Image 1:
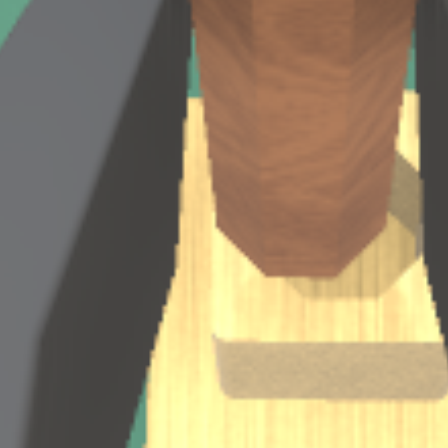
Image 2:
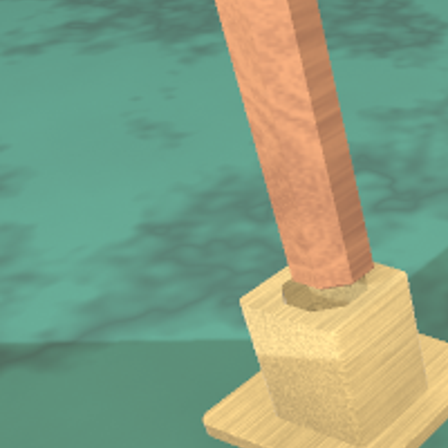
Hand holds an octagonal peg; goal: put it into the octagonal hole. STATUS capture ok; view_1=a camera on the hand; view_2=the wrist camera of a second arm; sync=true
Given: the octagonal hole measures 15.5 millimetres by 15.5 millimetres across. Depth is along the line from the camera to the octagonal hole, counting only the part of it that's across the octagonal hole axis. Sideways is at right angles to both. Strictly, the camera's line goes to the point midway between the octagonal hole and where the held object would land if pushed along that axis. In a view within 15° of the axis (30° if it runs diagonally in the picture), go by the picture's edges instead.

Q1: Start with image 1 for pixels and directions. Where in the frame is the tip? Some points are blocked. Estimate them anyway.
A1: (301, 197)

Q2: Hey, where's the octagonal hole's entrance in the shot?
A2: (340, 213)

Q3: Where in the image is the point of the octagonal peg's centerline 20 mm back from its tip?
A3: (302, 133)

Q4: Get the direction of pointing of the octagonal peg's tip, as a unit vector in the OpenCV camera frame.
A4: [-0.02, 0.39, 0.92]

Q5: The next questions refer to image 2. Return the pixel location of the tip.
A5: (333, 268)

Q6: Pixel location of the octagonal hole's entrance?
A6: (324, 287)

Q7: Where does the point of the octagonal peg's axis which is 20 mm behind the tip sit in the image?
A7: (309, 172)

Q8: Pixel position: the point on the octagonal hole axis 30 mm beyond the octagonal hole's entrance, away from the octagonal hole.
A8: (287, 142)

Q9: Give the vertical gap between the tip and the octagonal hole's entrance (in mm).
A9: 5.2

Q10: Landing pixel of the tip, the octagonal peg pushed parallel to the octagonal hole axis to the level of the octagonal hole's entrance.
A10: (339, 292)

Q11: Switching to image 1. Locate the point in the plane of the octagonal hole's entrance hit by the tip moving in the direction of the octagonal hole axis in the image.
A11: (301, 212)

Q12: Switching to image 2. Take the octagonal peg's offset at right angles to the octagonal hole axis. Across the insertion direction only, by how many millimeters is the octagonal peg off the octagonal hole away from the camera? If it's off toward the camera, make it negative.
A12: -2.7 mm

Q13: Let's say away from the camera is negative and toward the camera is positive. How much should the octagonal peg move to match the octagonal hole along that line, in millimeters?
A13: -2.7 mm

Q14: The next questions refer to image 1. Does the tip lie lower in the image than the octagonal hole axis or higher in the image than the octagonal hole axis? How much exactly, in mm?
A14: 0.1 mm higher
